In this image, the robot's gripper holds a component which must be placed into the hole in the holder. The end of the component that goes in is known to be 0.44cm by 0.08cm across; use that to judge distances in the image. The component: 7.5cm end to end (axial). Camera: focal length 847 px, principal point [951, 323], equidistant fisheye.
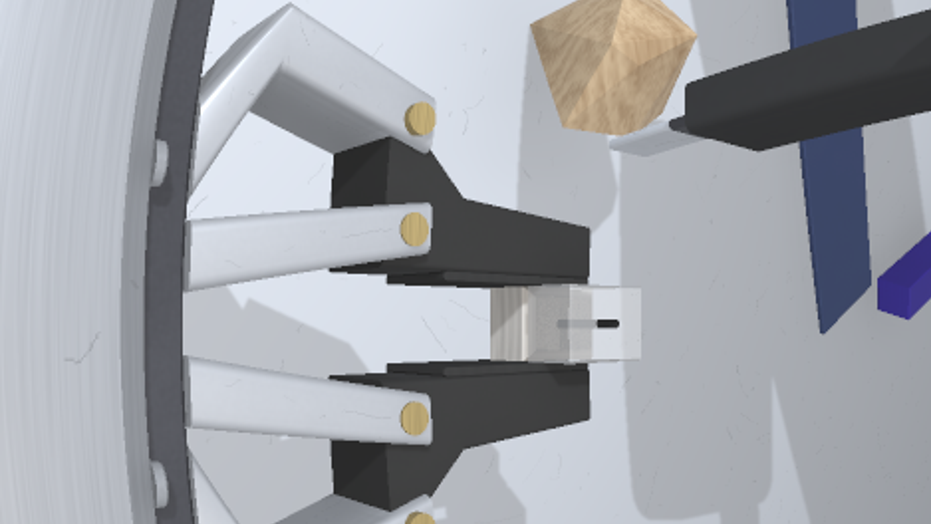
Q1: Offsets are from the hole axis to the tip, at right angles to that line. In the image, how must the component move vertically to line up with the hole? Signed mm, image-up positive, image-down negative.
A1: -18.3 mm
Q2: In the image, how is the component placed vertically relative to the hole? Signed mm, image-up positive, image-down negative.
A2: +18.3 mm
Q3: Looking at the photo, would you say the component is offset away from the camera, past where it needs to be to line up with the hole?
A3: No
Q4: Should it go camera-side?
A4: No.
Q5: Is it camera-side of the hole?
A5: Yes.
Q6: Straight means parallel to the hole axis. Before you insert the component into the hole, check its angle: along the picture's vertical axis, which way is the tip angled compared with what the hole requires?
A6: Down
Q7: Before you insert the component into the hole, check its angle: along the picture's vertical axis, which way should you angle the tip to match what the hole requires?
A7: Up
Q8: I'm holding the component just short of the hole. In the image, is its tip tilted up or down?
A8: Down
